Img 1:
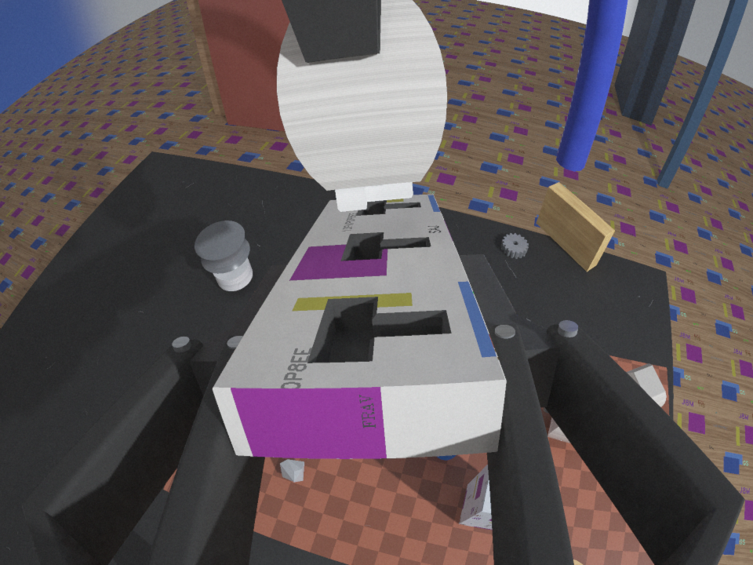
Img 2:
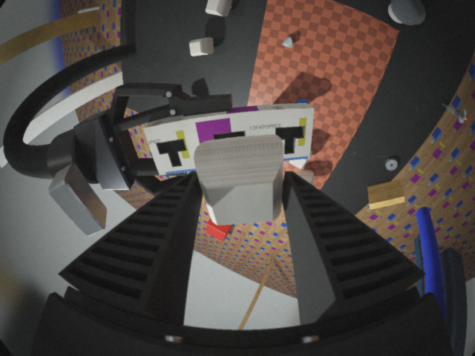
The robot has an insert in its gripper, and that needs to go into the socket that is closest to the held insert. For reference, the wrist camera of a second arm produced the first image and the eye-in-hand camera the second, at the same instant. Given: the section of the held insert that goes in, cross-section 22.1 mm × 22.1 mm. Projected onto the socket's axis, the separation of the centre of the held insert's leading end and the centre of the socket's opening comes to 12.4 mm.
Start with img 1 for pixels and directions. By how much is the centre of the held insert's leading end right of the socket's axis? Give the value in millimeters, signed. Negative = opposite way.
-2.3

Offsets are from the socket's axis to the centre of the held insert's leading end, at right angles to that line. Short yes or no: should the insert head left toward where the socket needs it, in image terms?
No

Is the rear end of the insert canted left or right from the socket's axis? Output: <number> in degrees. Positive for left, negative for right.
+1.8

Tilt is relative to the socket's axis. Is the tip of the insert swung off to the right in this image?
Yes.

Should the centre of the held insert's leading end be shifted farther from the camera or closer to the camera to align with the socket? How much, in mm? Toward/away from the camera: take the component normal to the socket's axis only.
closer, 8.6 mm

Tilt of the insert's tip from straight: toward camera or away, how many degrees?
Away, 3.9°
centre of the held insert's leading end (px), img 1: (377, 198)
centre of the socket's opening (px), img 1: (387, 243)
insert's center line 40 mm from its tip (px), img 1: (362, 68)
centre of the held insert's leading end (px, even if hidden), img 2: (242, 149)
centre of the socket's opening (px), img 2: (230, 146)
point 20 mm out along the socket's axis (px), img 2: (231, 159)
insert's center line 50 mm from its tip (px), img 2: (242, 193)
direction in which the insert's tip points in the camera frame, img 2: [0.00, -0.56, 0.83]
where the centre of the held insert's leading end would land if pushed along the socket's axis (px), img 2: (240, 142)
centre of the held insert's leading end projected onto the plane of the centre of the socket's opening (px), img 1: (379, 236)
